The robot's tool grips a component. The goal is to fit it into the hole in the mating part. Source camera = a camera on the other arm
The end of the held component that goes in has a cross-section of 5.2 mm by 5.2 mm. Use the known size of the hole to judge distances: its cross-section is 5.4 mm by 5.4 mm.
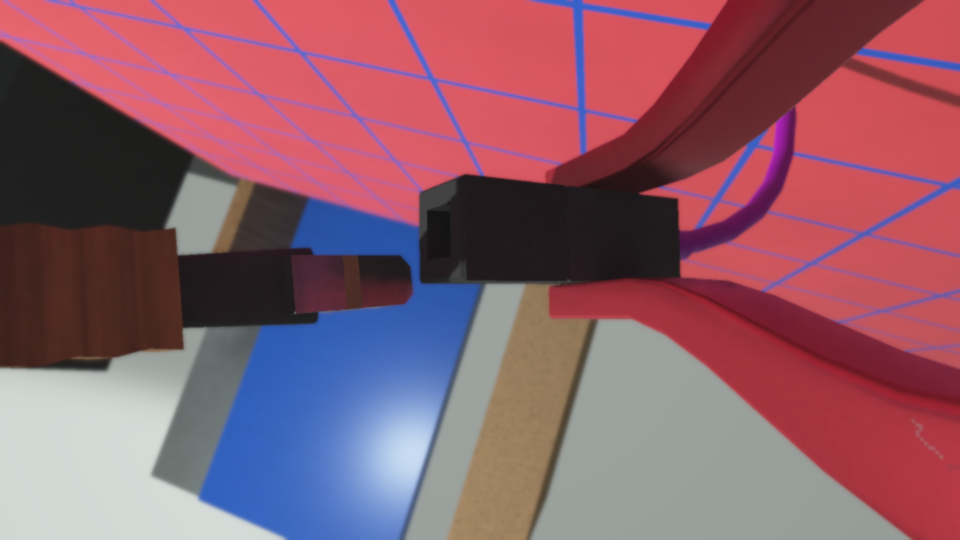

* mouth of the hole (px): [438, 232]
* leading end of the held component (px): [403, 281]
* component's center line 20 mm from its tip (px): [217, 289]
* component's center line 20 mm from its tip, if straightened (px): [200, 280]
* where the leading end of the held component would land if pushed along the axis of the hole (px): [415, 281]
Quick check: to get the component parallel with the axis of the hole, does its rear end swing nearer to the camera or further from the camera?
further
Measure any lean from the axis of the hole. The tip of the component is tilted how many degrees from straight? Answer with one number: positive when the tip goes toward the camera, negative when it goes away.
-17°
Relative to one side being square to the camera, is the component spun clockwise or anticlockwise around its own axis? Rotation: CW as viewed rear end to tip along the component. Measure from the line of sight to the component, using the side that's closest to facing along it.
anticlockwise
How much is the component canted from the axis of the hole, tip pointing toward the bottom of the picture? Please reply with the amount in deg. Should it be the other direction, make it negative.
-1
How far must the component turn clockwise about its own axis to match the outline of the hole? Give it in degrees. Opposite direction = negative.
4
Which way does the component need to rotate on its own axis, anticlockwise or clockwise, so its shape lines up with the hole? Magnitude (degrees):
4° clockwise
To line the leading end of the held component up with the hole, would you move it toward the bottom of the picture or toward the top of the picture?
up
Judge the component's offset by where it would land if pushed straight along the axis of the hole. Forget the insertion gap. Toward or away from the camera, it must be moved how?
Toward the camera
